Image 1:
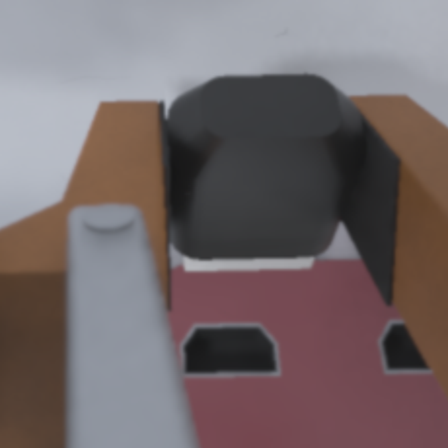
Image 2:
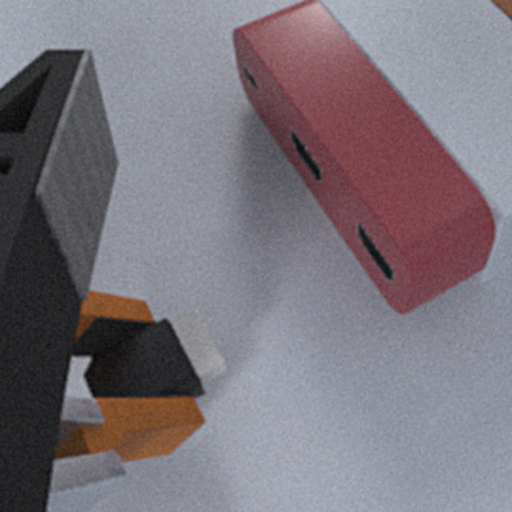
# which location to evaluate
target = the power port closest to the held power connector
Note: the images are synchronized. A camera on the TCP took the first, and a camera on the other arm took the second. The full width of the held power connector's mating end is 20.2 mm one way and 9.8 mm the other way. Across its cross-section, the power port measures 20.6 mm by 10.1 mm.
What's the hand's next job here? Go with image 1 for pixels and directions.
Move the held power connector 0.9 mm right and 0.7 mm to the far side. Then slide it straight in.

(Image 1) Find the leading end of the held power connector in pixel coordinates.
(244, 241)

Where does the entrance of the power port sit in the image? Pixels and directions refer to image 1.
(229, 349)

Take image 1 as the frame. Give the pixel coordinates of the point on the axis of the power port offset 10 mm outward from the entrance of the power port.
(231, 334)

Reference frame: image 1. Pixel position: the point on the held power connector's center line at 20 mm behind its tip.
(255, 182)

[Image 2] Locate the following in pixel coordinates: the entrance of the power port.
(375, 254)

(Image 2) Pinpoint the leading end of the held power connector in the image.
(212, 341)

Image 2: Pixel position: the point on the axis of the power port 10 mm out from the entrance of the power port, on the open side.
(348, 268)

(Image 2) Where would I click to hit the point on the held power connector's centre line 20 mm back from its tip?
(153, 371)

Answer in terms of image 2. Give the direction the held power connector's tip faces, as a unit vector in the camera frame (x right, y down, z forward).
[0.86, -0.42, 0.28]

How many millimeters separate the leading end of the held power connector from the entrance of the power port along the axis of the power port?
58.0 mm

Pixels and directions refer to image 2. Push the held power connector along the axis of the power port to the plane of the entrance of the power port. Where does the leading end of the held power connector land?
(377, 255)

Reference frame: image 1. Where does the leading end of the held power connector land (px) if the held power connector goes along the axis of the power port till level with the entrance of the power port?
(224, 351)
